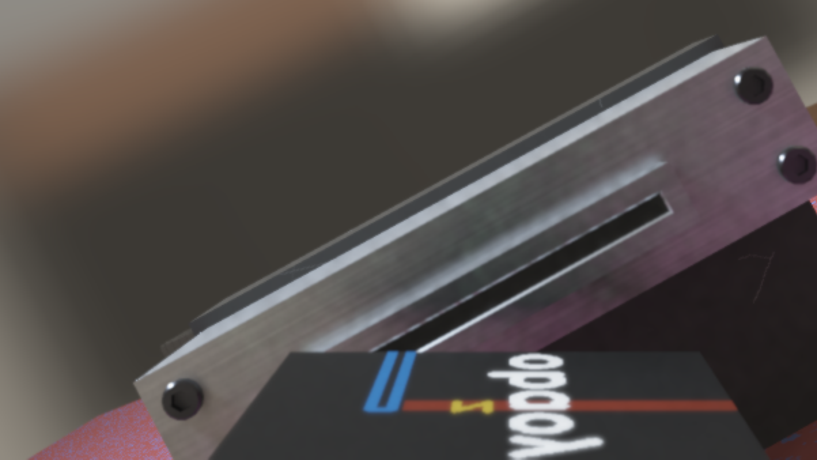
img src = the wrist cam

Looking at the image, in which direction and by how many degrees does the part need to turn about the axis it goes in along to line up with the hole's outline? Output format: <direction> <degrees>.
counterclockwise 28.5
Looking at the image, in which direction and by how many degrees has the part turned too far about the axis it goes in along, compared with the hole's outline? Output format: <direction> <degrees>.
clockwise 28.5
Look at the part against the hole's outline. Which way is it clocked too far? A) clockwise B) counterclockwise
A
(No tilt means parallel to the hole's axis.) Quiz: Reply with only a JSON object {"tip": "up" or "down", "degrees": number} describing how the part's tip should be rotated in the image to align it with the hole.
{"tip": "down", "degrees": 2.9}
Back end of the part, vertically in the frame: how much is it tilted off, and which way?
2.9°, down
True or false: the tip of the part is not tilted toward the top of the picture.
False
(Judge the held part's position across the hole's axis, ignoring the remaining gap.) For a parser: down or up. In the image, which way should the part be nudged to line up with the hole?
up
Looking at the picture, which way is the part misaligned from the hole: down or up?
Down
